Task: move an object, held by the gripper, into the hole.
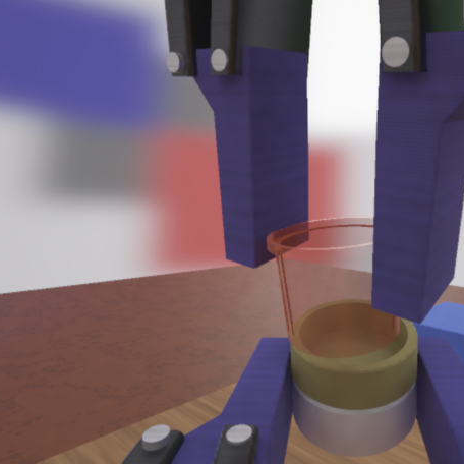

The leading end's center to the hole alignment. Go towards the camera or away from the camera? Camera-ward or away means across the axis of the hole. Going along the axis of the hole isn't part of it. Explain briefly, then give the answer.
Leading end at [343, 327], hole at [353, 329]
Gap along the axis ≈ 12.3 mm
Pushed straight in, it lands at [344, 376]
Its miss has a component of 46.9 px towards the camera
Scale that way ≈ 2.42 px/mm
Offset = 46.9 / 2.42 = 19.4 mm
=> away
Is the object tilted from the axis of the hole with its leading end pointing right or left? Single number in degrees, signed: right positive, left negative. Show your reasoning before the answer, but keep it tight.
Leading end at [343, 327]
20 mm back along its center line: [336, 241]
If it were straight, that would be at [342, 243]
The difference has a component of 5.9 px left
At about 4.46 px/mm, that's 5.9 / 4.46 = 1.3 mm
Its tail end leans asin(1.3 / 20) = 4° that way, so its leading end points right
=> 4
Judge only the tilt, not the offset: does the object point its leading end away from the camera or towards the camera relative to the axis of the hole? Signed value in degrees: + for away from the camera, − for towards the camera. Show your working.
Leading end at [343, 327]
20 mm back along its center line: [336, 241]
If it were straight, that would be at [342, 243]
The difference has a component of 3.1 px away from the camera
At about 1.56 px/mm, that's 3.1 / 1.56 = 2.0 mm
Its tail end leans asin(2.0 / 20) = 6° that way, so its leading end points towards the camera
=> -6
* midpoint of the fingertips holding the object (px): [334, 267]
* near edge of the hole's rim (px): [354, 365]
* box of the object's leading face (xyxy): [288, 304, 399, 358]
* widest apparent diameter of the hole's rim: 109 px
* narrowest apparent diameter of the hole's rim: 62 px
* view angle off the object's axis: 65°
